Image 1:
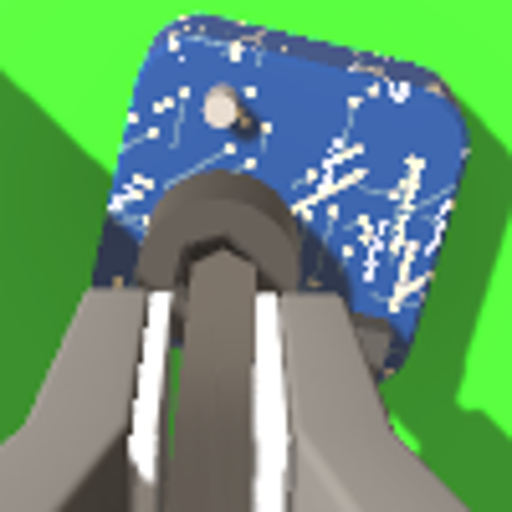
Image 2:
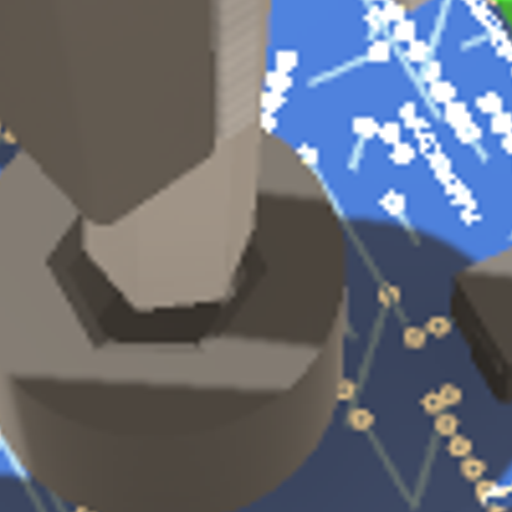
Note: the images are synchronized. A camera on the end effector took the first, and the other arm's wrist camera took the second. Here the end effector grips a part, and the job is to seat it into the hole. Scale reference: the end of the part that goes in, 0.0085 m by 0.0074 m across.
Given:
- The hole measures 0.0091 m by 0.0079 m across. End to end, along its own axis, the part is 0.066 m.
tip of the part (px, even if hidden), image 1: (223, 281)
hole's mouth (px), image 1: (217, 276)
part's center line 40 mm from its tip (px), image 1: (212, 461)
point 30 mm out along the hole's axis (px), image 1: (201, 389)
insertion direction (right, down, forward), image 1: [0.05, -0.30, 0.95]
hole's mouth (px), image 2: (156, 264)
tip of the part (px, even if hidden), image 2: (168, 243)
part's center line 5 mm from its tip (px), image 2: (170, 198)
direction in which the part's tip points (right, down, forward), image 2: [-0.08, 0.40, 0.91]
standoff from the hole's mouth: 1.4 mm
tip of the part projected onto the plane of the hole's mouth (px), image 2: (169, 255)
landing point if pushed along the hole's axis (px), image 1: (224, 276)

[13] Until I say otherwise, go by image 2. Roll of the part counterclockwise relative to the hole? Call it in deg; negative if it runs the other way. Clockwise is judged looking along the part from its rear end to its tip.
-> 11

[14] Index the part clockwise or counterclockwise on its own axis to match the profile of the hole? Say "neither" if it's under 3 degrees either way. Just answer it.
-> clockwise

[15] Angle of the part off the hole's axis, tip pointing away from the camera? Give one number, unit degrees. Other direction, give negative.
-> 1

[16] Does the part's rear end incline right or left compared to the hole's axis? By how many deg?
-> right, 2 degrees

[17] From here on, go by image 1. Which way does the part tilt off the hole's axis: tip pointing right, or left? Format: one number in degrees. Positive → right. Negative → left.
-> -2

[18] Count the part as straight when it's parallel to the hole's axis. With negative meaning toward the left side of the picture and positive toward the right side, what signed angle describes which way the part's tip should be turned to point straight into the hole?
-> +2°

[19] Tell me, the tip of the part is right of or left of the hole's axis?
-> right
